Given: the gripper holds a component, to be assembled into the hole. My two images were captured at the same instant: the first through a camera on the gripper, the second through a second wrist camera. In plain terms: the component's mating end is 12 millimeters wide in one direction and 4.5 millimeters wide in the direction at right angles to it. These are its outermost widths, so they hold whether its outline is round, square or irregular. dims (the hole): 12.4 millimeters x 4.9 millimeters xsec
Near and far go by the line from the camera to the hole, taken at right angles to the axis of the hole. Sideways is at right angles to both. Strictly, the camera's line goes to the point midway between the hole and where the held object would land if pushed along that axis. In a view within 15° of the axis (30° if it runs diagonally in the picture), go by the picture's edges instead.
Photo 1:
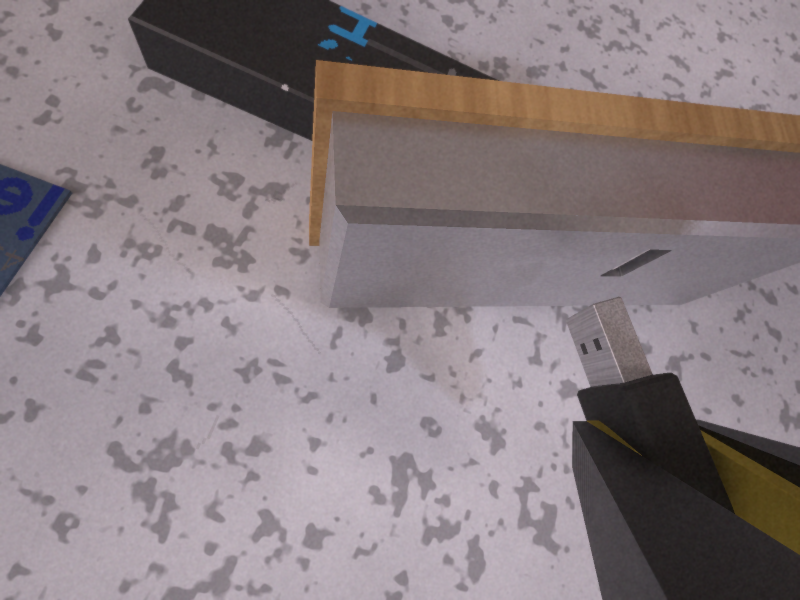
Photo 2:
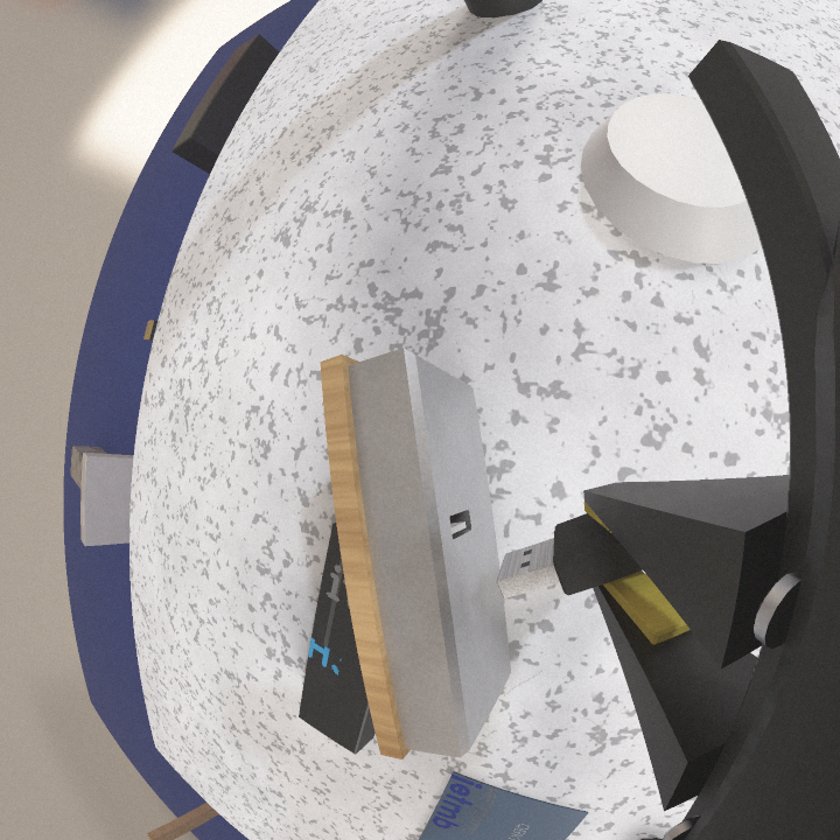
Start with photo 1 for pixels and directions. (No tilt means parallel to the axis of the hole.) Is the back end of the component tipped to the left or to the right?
right

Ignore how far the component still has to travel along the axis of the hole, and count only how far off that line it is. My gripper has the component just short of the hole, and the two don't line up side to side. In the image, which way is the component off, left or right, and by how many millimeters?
Left, 7.7 mm

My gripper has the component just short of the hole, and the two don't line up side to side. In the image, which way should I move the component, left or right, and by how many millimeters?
Right, 7.7 mm

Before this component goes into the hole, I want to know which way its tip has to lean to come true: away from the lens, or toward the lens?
Away from the lens

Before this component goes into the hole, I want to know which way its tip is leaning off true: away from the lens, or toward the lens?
Toward the lens

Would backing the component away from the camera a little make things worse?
No
